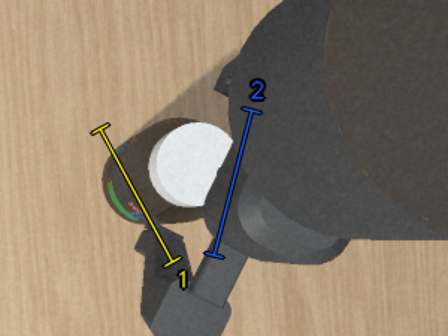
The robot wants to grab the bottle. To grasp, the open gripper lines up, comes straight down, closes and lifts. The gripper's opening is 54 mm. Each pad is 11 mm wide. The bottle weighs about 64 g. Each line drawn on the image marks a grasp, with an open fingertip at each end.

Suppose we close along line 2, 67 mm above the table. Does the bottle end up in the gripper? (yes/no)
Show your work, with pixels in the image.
Open fingertips: (214, 255) and (251, 110)
Way in: clear.
The fingers overlap it by 22 mm from their tips.
They meet a corner or a slope.
That's too steep for friction to hold.
Answer: no
